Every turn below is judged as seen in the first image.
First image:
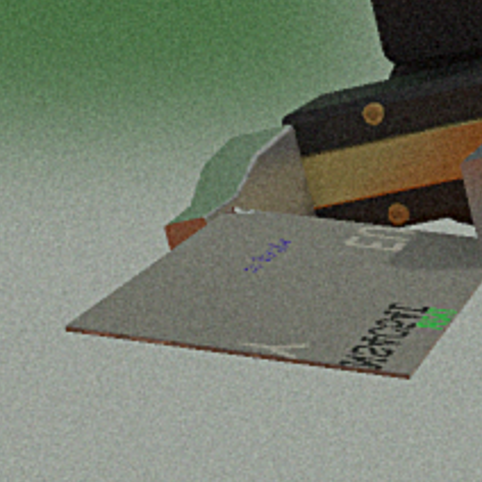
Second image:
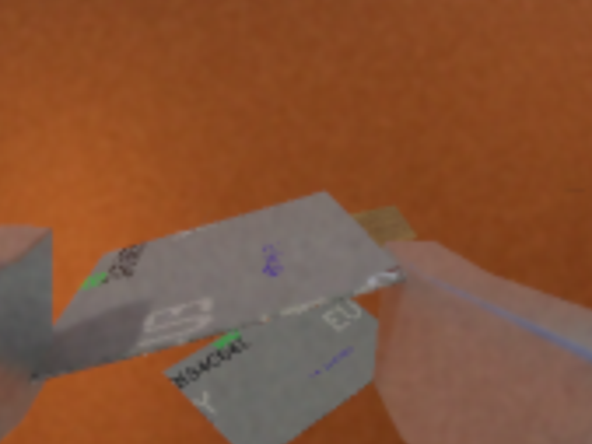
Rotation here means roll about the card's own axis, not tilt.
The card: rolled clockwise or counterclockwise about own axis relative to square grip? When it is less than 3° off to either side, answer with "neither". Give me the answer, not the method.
Clockwise

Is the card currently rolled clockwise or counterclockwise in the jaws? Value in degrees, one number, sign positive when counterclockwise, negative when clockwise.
-18.4

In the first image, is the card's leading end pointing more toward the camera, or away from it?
Toward
